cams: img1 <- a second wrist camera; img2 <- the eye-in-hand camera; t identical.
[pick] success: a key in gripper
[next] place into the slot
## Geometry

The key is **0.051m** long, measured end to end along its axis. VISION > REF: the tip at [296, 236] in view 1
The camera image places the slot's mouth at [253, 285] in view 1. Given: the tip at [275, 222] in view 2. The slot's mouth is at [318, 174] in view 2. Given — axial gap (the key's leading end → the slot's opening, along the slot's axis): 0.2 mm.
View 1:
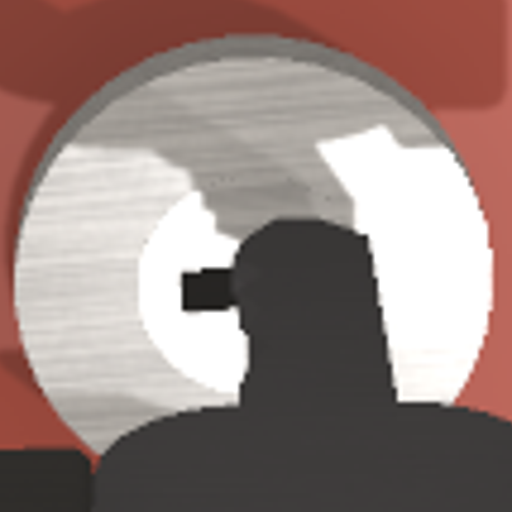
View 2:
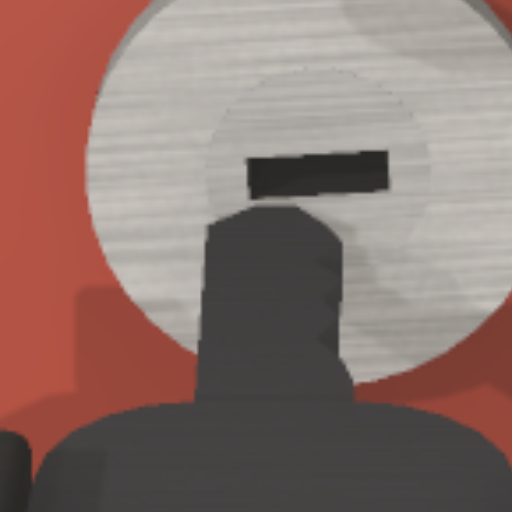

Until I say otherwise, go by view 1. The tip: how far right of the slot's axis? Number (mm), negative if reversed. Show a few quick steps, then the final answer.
Tip at [296, 236], slot at [253, 285]
Gap along the axis ≈ 0.2 mm
Pushed straight in, it lands at [296, 235]
Its miss has a component of 48.7 px right
Scale that way ≈ 15.72 px/mm
Offset = 48.7 / 15.72 = 3.1 mm
So: 3.1
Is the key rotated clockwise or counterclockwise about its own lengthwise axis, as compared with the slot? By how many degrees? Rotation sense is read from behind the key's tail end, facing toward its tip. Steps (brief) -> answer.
Across its tip, its midline runs from [276, 236] to [317, 235]
Matched to the slot, that would run from [276, 238] to [317, 234]
So it's rolled about 4° clockwise
So: clockwise, 4 deg
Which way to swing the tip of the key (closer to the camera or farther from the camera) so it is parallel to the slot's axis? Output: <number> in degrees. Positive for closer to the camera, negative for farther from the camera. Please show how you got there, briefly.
If it were straight, the key would be seen about 24° from end-on
It's seen about 24° from end-on
Its tail end leans 24 - 24 = 0°
So: 0
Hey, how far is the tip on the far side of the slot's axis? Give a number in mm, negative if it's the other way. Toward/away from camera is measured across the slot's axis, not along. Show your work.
View 1: tip at [296, 236], slot at [253, 285]
View 2: tip at [275, 222], slot at [318, 174]
Let g be the gap along the axis, d the offset away from view 1's camera, and s the offset to the right in view 1
s ≈ 3.1 mm
In view 1 it looks -2.8 mm out along the axis: 0.41 g + 0.91 d - 0.02 s = -2.8
In view 2 it looks 3.1 mm out along the axis: 0.4 g - 0.91 d + 0.06 s = 3.1
Solving: g = 0.2 mm, d = -3.1 mm
So: -3.1
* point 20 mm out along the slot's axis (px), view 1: [268, 434]
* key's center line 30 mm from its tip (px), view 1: [323, 465]
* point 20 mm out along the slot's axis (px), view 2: [321, 318]
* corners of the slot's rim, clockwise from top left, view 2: [245, 158], [387, 149], [390, 191], [249, 199]
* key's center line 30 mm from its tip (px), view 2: [275, 468]
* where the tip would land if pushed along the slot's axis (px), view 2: [275, 221]
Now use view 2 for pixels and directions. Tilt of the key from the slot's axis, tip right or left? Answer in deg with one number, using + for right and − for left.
-1
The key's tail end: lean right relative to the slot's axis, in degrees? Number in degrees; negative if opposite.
1
